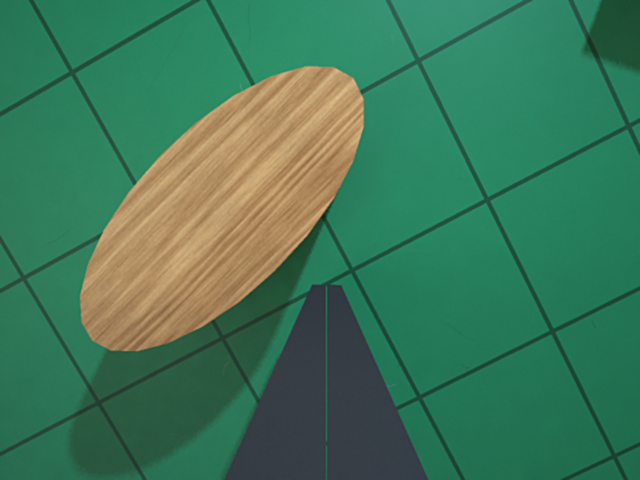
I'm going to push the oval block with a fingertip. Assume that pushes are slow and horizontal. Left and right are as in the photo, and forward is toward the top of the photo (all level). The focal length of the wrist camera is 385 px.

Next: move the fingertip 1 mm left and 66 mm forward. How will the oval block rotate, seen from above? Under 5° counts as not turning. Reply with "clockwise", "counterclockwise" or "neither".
counterclockwise
